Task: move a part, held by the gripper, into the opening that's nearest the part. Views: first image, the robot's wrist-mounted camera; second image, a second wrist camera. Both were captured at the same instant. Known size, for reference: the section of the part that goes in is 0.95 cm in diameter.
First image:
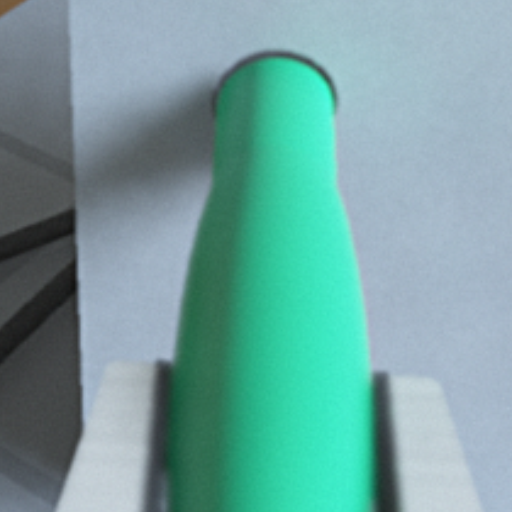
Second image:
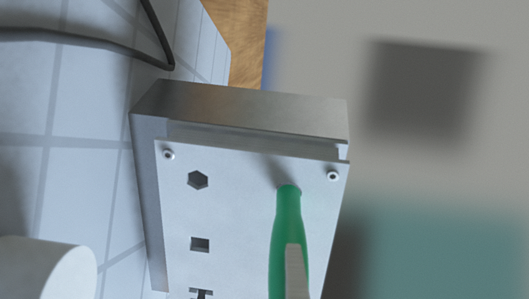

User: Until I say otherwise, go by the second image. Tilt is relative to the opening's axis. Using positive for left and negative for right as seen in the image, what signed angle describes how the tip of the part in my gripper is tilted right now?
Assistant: 5°

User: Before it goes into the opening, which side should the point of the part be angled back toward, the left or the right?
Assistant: It should be angled back toward the right.

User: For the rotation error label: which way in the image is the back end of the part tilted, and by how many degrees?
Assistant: Right, 5°
